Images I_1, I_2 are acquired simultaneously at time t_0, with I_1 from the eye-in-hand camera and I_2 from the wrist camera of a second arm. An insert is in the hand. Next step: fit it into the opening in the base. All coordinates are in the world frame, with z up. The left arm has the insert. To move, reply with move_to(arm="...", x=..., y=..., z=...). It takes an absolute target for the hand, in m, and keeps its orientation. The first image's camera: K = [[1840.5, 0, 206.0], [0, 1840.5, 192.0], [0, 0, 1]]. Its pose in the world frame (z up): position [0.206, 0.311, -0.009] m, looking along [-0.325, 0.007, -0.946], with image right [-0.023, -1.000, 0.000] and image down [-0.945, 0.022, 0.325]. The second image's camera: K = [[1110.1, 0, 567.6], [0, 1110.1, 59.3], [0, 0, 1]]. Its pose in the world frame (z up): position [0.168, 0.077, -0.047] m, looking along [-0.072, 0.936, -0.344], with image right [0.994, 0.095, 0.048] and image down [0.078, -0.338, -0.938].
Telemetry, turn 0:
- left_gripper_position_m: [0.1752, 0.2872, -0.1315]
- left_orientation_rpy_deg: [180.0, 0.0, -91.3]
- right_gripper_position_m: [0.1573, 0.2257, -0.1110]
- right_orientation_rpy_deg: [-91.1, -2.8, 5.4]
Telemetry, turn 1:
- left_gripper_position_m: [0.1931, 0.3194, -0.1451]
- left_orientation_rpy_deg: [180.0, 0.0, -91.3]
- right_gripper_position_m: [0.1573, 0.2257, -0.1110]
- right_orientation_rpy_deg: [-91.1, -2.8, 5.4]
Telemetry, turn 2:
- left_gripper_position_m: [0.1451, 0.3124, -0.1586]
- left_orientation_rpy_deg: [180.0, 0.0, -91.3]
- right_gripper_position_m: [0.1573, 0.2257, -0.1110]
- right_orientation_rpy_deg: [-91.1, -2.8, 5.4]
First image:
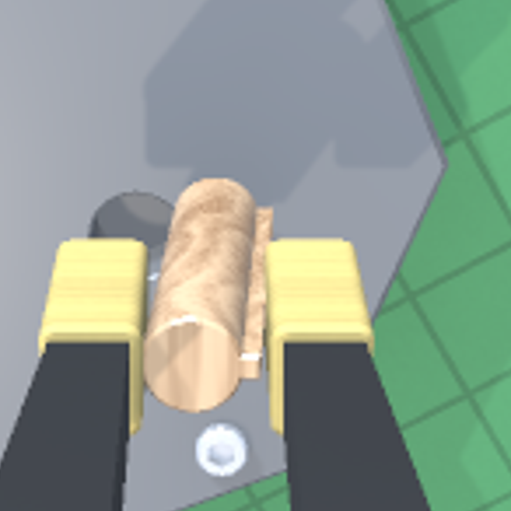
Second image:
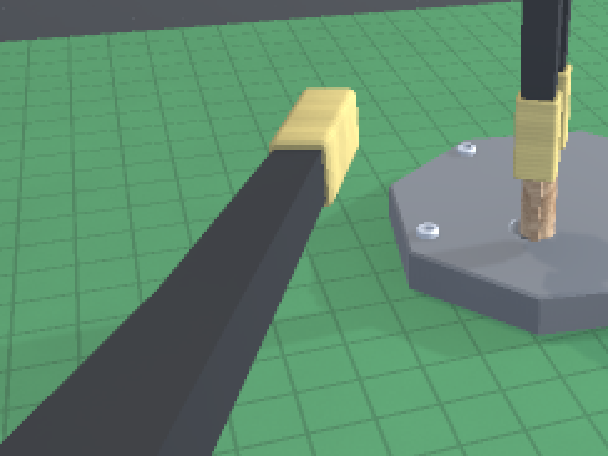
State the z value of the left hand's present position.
-0.1586 m

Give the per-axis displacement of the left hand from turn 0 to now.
[-0.0301, 0.0252, -0.0271]

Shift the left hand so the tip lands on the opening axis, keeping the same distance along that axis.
move_to(arm="left", x=0.1420, y=0.3205, z=-0.1586)
